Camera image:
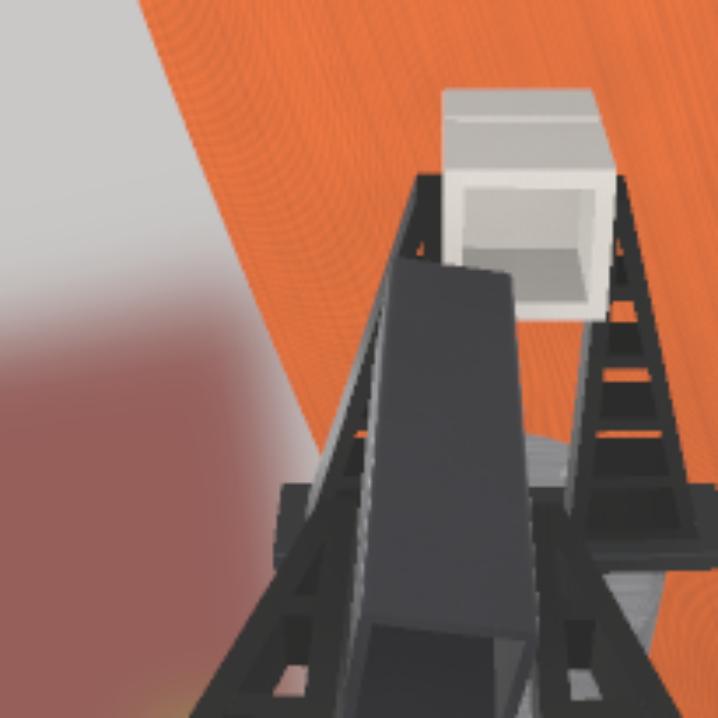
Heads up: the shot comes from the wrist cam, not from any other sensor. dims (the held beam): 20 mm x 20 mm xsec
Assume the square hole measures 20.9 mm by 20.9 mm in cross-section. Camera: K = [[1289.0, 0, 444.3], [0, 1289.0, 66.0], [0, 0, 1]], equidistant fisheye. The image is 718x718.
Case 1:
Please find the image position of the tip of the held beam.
(442, 317)
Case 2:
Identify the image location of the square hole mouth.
(527, 247)
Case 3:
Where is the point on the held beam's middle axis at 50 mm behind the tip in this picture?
(439, 516)
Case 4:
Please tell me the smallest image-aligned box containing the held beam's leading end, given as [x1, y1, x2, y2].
[373, 255, 514, 375]
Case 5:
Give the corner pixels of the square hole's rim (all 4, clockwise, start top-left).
(464, 187), (596, 188), (588, 303), (461, 303)
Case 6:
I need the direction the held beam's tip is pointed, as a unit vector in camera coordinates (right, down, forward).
[0.01, -0.35, 0.94]
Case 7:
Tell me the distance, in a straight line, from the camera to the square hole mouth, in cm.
20.8 cm
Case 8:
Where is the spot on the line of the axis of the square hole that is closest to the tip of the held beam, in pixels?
(528, 251)
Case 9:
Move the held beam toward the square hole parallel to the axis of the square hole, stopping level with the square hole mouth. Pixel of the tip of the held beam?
(442, 312)
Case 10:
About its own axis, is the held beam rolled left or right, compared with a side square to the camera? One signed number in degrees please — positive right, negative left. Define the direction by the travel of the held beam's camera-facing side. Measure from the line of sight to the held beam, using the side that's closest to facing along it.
8
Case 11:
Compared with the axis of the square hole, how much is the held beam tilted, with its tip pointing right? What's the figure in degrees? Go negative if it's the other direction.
1
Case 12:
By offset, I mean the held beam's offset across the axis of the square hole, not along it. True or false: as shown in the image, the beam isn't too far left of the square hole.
False
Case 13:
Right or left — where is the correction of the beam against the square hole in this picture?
Right
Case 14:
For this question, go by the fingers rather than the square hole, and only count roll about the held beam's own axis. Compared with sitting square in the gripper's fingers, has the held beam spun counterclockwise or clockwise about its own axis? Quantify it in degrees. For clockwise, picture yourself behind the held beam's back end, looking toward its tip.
Clockwise, 9 degrees
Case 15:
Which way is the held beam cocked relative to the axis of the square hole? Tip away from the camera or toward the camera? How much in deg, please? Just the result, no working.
Toward, 1 degree
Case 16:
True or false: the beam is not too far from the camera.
False
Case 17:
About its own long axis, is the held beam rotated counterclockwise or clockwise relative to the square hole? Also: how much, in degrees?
Clockwise, 9 degrees
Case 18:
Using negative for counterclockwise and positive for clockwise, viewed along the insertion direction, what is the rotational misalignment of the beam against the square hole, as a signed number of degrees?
+9°
